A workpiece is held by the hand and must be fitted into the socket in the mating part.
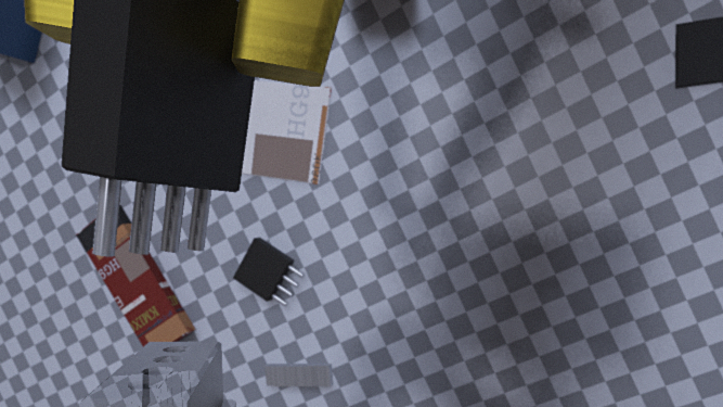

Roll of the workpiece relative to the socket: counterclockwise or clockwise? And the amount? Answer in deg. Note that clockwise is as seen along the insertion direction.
24.7° clockwise

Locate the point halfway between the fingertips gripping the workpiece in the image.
(183,56)

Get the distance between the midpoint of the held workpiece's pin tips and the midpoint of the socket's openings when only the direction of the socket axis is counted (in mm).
12

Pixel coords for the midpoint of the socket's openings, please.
(163,364)

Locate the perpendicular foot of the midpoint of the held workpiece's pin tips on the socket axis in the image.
(157,251)

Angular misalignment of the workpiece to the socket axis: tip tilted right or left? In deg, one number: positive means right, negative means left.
-8.8

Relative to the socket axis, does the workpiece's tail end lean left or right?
Right

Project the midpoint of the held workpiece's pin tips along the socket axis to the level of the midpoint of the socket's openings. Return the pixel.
(160,364)

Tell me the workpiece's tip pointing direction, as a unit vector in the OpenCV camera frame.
[-0.16, 0.97, 0.20]

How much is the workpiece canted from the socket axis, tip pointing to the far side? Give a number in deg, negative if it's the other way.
4.9

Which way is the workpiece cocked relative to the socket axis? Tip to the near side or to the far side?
Far side
